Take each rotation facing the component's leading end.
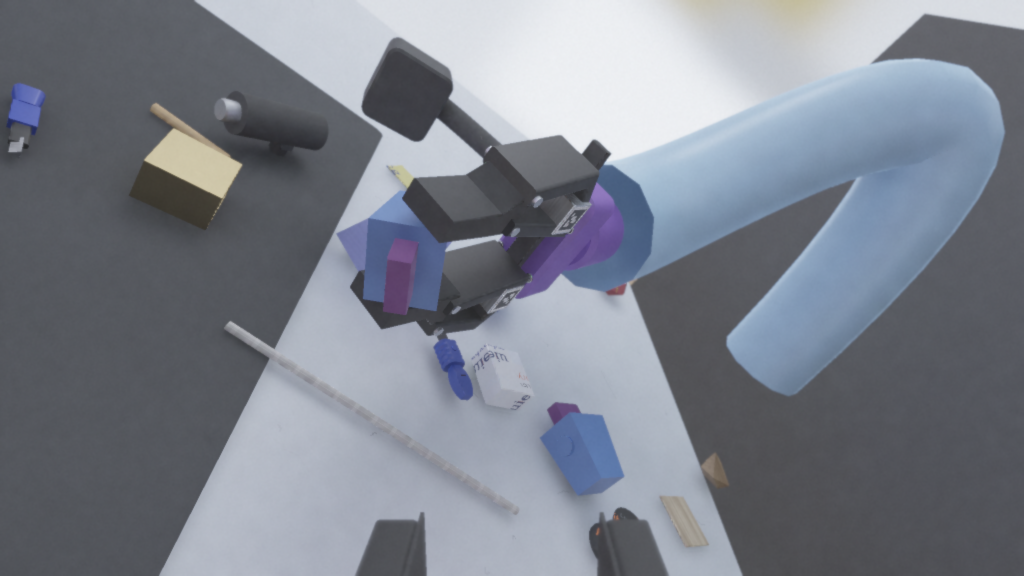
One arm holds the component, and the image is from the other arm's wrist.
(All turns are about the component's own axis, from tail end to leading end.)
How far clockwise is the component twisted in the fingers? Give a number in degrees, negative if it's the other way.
-22
